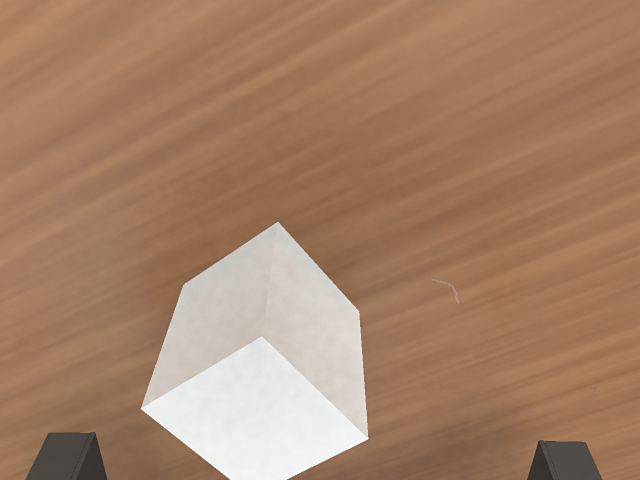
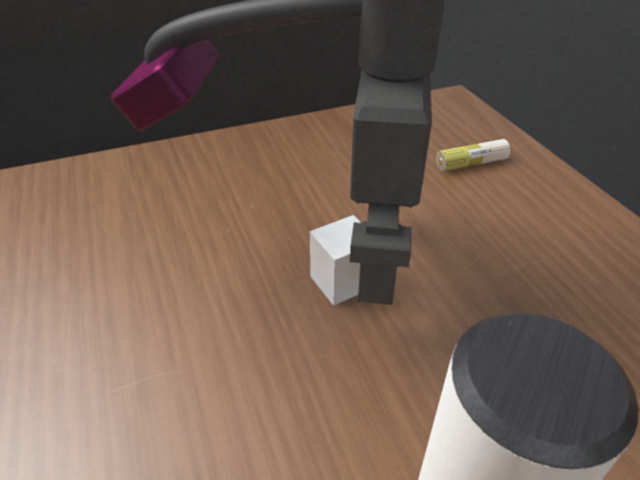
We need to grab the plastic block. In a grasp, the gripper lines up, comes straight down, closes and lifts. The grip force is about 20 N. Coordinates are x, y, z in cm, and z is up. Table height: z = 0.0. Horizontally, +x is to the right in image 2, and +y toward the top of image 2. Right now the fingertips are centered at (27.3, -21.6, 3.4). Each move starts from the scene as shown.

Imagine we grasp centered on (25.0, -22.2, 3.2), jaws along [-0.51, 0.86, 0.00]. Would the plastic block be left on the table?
No

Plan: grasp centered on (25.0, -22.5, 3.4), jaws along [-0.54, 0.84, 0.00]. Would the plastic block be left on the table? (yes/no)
no

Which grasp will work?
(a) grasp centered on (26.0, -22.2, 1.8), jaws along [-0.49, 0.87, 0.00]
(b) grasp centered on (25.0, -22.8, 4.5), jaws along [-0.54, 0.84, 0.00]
(a)

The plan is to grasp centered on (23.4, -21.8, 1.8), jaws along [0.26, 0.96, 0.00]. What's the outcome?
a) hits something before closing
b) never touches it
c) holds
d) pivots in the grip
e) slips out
e

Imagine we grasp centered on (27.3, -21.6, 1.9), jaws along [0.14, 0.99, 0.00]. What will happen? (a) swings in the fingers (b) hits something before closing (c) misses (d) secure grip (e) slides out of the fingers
e

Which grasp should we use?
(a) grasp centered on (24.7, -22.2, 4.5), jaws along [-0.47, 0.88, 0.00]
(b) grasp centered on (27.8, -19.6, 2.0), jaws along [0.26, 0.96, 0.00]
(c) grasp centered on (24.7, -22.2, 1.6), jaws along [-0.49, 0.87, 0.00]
(c)

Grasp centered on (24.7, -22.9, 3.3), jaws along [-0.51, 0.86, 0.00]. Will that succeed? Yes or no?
Yes

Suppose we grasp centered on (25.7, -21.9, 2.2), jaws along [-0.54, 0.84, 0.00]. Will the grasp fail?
No.

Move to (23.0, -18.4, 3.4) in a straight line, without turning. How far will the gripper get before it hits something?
About 3.1 cm
